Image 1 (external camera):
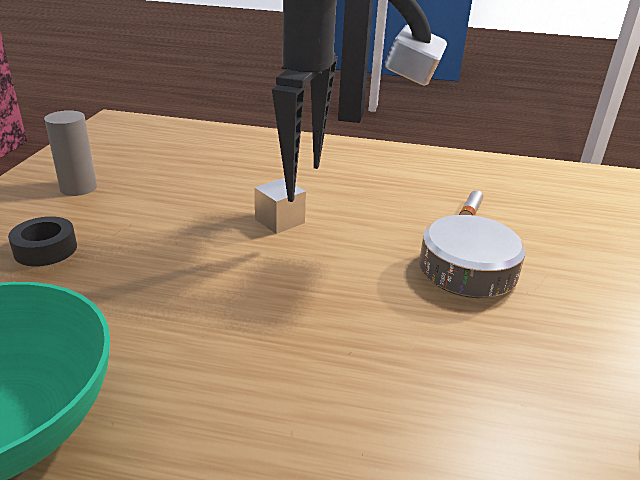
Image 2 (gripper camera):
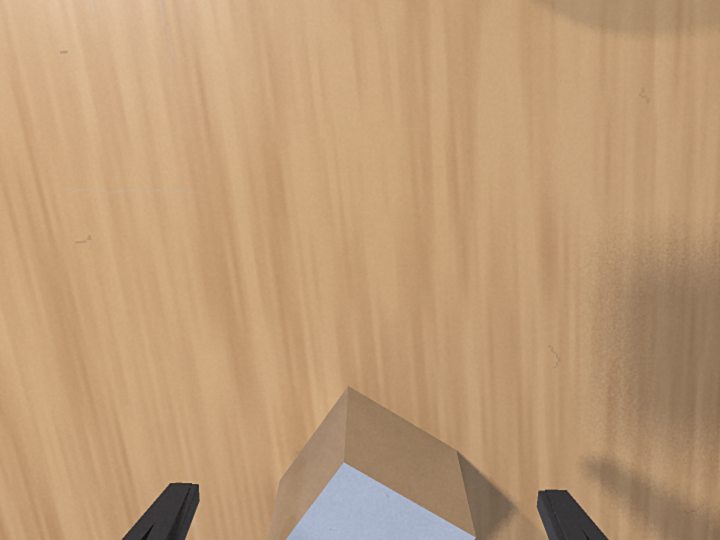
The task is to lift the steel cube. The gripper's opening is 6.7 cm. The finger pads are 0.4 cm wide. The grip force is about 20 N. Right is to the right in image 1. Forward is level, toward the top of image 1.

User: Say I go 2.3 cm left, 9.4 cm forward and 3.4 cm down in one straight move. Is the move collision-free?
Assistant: No
